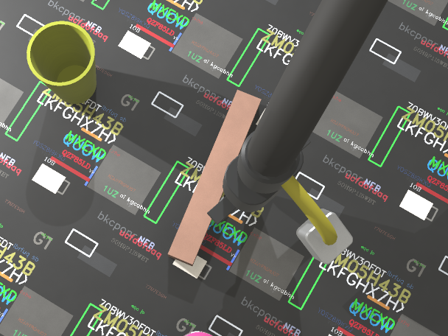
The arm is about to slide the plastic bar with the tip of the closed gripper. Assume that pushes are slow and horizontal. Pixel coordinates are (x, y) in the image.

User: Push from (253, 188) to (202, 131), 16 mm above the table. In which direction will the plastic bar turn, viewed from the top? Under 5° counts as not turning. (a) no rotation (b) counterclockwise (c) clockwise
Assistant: b
